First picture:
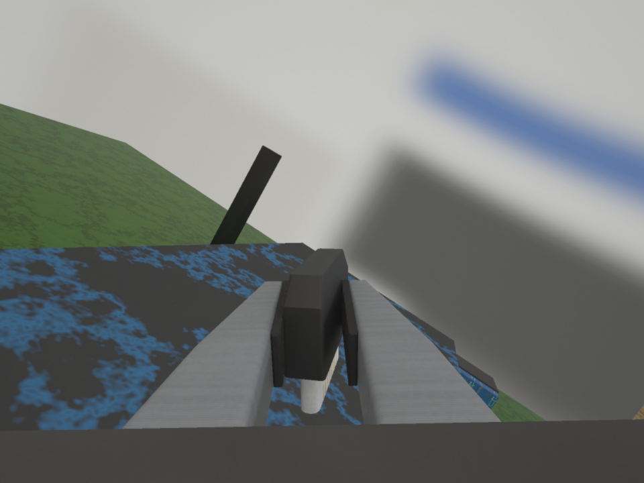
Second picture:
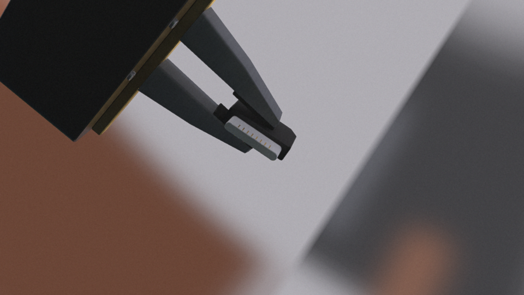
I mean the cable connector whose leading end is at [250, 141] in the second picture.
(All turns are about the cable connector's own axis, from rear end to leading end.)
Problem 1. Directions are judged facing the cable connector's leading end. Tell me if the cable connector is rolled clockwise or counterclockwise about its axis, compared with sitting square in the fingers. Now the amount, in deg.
Counterclockwise, 12 degrees
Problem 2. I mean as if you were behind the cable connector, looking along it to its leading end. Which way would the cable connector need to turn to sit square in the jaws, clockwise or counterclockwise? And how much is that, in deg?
Counterclockwise, 12 degrees
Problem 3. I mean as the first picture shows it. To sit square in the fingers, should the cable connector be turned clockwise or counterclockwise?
Counterclockwise
